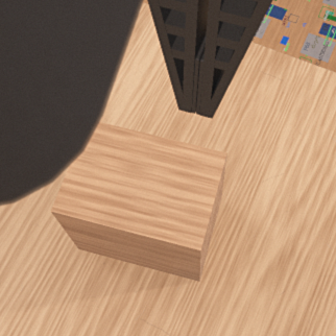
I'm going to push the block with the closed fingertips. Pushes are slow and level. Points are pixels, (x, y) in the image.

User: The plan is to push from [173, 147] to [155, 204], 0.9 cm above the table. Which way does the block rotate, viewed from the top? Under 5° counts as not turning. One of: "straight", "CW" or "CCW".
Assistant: straight
